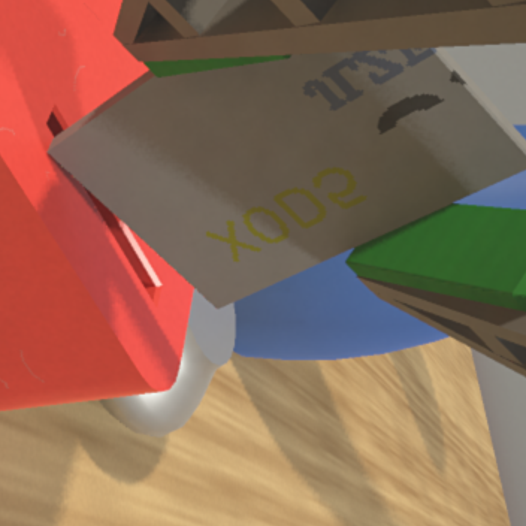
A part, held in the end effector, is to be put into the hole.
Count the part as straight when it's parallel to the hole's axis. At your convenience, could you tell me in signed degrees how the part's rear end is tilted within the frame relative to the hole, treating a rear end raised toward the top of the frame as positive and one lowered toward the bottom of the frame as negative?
+14°
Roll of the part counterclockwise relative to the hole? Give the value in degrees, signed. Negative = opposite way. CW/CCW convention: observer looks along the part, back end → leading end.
0
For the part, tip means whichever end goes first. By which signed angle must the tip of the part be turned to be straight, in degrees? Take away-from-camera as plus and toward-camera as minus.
-12°
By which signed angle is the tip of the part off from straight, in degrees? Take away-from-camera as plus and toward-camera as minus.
+12°
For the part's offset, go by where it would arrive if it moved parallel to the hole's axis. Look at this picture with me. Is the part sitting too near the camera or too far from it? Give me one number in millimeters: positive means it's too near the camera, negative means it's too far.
+3 mm
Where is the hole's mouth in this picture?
(108, 210)
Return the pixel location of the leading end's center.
(135, 226)
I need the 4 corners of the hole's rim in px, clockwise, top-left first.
(55, 109), (159, 285), (156, 303), (49, 124)
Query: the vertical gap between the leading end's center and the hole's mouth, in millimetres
4
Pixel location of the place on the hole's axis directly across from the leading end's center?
(141, 202)
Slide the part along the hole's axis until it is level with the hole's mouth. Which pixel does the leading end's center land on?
(101, 234)
